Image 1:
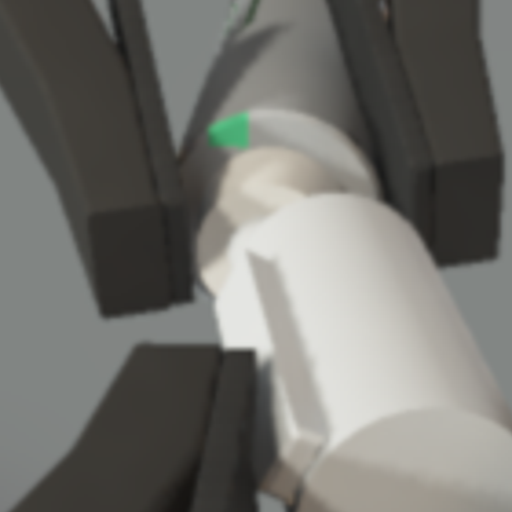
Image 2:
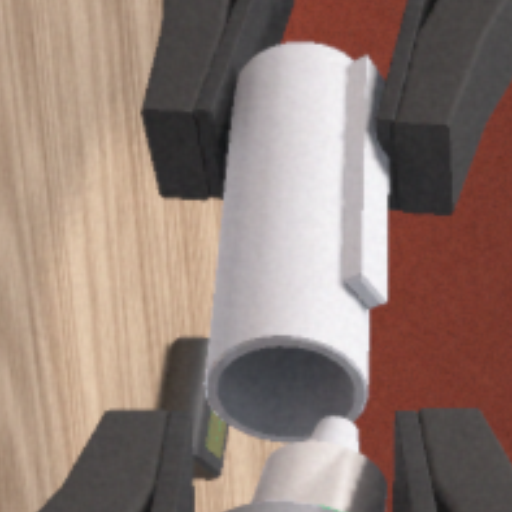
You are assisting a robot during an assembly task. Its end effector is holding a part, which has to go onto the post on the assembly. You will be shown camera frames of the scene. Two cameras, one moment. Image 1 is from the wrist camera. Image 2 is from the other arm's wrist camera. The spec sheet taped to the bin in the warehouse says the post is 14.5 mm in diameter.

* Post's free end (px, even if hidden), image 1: (263, 275)
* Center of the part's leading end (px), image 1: (333, 288)
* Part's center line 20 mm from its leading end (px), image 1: (364, 370)
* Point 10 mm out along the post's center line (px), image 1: (255, 312)
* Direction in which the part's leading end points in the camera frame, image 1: [-0.21, -0.36, 0.91]
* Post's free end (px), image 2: (337, 429)
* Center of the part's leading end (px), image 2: (286, 393)
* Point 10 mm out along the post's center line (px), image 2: (353, 359)
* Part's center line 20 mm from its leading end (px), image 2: (293, 262)
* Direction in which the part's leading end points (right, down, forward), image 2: [-0.01, 0.78, -0.63]
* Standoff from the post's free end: 0.41 cm
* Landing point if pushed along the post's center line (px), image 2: (278, 422)
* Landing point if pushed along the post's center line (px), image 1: (334, 273)
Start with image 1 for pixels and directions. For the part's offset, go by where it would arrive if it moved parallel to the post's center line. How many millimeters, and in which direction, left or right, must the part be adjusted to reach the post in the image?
6.3 mm, left
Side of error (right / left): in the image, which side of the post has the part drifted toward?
Right
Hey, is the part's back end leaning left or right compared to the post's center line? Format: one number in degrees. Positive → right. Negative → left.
+9
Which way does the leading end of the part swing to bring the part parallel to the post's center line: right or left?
Right
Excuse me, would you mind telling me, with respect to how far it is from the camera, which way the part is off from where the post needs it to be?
Too near the camera
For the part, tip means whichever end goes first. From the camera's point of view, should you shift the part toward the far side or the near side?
The far side
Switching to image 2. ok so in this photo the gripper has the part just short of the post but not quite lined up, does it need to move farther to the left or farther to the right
farther to the right
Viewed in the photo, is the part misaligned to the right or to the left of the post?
Left
